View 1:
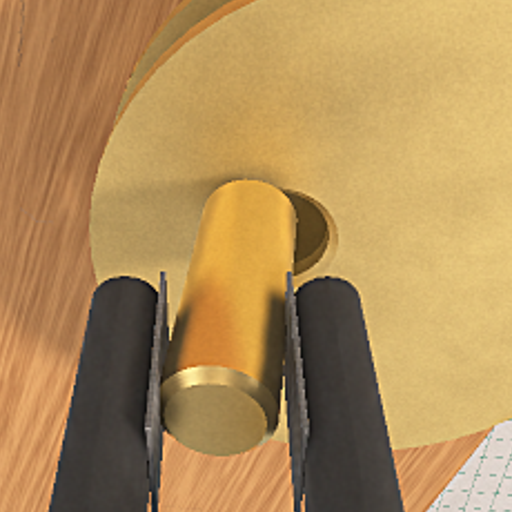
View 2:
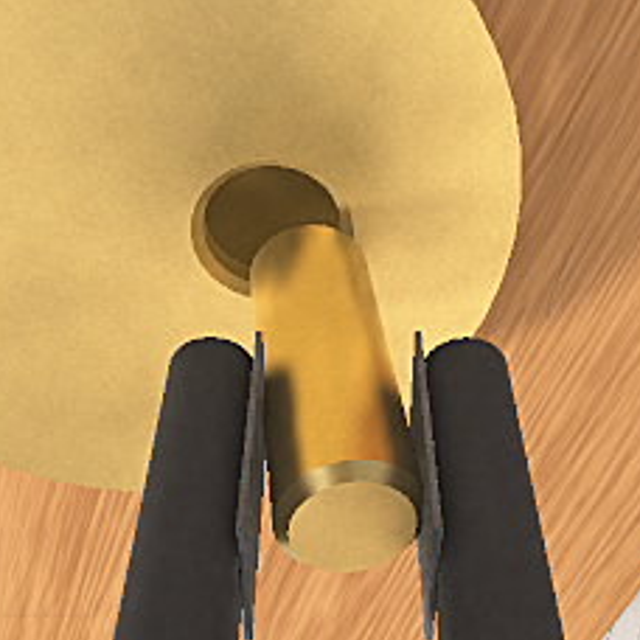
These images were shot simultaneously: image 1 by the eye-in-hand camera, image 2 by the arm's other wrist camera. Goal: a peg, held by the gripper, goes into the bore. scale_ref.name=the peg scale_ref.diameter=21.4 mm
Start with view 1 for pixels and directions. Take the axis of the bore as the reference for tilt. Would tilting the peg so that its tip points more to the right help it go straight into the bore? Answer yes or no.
no
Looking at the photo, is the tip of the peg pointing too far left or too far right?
It's pointing too far right.
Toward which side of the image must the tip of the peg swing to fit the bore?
Left
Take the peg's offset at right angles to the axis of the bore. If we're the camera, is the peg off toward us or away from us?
toward us
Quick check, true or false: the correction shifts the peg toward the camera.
False
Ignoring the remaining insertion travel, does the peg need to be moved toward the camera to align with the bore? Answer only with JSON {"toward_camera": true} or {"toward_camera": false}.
{"toward_camera": false}
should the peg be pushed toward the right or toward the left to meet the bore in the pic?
toward the right
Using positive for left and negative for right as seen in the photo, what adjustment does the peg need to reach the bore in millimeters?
-6 mm
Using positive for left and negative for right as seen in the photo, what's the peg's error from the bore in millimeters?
+6 mm
